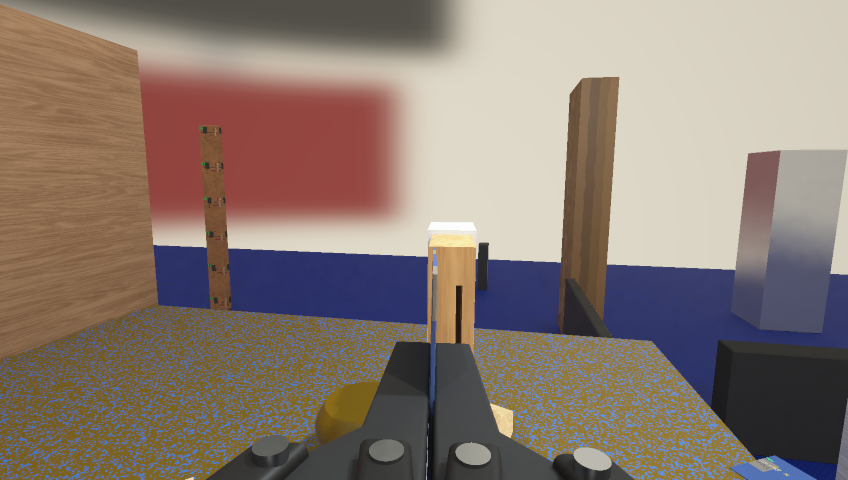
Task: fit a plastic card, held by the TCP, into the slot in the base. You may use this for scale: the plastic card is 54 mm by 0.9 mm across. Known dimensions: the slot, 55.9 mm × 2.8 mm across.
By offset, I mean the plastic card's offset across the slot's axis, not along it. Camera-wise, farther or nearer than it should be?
Nearer
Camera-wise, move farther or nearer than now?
Farther
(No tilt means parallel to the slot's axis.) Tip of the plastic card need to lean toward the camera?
Yes
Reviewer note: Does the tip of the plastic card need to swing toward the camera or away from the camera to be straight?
The tip needs to swing 6° toward the camera.
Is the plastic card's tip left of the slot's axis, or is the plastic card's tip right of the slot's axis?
Left
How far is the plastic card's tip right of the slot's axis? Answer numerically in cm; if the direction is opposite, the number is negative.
-1.11
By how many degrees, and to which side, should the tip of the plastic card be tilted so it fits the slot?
2° to the right
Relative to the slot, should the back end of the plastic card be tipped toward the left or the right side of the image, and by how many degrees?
Toward the left side, 2 degrees
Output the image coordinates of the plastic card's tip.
[432, 318]
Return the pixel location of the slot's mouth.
[458, 343]
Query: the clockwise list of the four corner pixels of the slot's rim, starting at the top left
[456, 285], [462, 285], [460, 399], [454, 399]
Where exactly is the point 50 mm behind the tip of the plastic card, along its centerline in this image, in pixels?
[431, 360]
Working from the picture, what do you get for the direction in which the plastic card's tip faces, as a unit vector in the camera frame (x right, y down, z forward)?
[0.02, -0.03, 1.00]
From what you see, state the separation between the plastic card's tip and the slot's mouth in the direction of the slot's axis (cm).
3.57 cm
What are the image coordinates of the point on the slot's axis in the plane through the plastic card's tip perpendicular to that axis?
[459, 379]
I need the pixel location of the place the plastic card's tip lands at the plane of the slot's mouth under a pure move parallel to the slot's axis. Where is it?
[435, 292]
